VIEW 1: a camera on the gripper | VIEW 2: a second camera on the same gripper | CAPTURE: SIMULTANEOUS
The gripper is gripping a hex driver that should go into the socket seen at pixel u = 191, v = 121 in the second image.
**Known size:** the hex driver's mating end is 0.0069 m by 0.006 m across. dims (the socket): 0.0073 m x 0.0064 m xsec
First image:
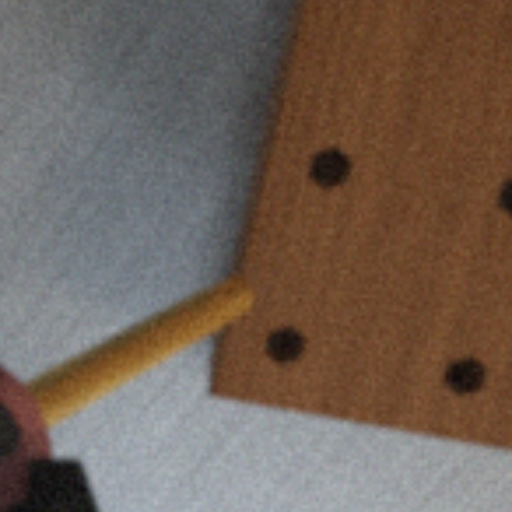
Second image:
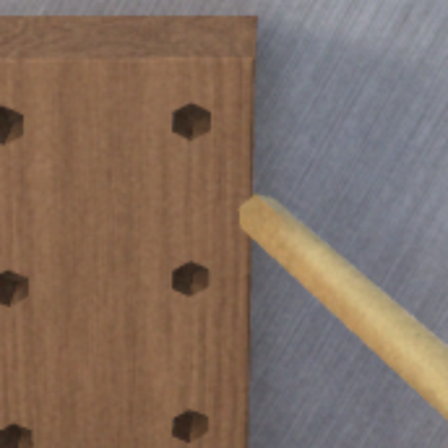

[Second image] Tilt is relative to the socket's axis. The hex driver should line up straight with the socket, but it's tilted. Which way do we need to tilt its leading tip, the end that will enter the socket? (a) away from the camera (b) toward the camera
b
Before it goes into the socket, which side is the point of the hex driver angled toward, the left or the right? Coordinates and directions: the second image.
It's angled toward the left.
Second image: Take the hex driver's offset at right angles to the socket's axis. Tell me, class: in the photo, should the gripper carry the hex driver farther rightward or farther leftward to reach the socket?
It should carry it farther leftward.
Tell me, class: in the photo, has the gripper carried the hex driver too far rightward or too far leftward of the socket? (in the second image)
It has carried it too far rightward.
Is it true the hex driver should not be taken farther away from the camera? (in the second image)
Yes
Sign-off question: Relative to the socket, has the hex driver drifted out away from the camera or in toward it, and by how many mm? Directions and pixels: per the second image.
Out away from the camera, 10 mm
